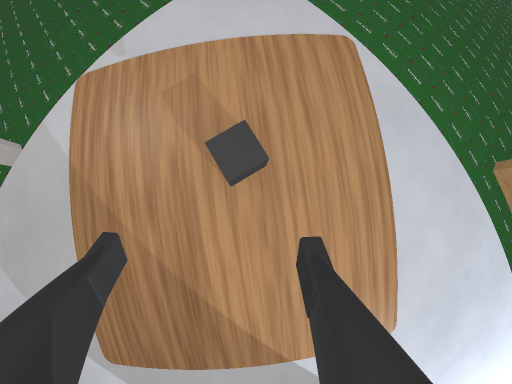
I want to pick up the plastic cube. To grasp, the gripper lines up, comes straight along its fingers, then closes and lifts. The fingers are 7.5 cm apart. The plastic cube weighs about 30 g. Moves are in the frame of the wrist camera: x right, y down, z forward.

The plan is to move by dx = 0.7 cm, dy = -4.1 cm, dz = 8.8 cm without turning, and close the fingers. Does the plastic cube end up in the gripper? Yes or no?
Yes

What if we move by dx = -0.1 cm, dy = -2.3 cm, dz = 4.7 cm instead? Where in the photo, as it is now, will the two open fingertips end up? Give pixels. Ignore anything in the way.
(159, 194) and (282, 195)

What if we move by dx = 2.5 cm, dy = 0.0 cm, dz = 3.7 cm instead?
(196, 235) and (329, 234)
